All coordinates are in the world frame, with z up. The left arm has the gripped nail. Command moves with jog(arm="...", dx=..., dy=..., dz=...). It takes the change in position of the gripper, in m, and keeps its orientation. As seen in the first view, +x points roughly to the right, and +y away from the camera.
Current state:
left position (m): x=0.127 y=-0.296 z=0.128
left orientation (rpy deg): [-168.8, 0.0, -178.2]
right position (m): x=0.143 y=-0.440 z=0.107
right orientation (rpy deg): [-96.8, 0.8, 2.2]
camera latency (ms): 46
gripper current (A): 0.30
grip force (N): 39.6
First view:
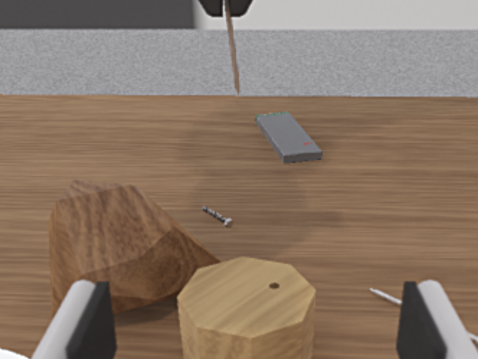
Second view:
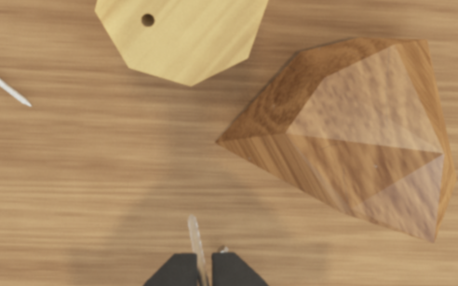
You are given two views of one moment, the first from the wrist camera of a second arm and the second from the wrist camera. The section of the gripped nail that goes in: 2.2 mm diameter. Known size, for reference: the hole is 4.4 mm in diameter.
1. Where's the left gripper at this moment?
x=0.127 y=-0.296 z=0.128
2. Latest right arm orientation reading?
[-96.8, 0.8, 2.2]
